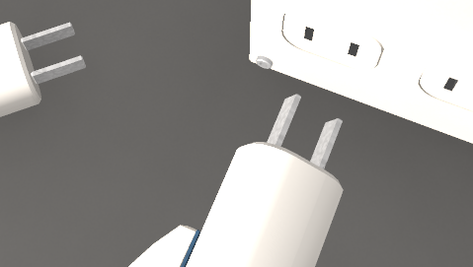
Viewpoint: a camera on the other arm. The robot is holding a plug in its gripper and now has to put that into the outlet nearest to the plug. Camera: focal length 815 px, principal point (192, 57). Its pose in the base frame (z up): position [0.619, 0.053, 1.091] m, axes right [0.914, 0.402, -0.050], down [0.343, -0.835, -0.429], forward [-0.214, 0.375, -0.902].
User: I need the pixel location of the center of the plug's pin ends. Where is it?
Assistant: (314, 108)
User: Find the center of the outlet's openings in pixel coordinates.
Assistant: (331, 41)
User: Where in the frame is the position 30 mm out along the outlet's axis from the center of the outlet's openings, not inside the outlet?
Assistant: (291, 137)
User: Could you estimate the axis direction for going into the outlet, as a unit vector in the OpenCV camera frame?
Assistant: [0.40, -0.84, 0.38]
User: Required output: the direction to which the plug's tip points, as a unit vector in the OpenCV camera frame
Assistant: [0.40, -0.84, 0.38]
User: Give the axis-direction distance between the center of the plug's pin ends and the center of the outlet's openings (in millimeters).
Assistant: 22.2 mm
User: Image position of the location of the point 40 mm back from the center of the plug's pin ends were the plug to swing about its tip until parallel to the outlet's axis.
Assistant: (255, 253)
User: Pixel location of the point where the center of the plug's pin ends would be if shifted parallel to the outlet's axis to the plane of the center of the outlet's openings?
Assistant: (343, 37)
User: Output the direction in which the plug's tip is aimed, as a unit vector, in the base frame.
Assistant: [0.00, 1.00, 0.00]
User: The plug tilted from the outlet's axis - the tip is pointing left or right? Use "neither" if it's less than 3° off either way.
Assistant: neither
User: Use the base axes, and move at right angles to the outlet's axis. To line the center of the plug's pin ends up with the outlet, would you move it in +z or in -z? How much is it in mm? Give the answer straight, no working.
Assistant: -z, 4.9 mm
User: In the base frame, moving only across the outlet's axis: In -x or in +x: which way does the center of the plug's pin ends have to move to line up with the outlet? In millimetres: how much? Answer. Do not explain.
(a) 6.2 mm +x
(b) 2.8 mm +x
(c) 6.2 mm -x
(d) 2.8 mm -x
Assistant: d
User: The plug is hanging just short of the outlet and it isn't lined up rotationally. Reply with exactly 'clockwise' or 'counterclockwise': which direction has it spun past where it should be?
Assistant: clockwise
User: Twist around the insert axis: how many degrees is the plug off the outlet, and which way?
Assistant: 25°, clockwise
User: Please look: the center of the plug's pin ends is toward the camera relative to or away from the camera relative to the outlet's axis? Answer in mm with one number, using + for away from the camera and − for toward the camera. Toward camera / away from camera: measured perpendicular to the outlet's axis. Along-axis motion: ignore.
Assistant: -5.1
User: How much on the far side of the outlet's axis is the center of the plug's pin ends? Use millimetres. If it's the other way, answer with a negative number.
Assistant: -5.1
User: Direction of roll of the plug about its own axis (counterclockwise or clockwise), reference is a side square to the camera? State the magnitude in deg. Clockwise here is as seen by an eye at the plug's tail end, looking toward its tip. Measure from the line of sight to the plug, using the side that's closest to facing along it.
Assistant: clockwise, 22°
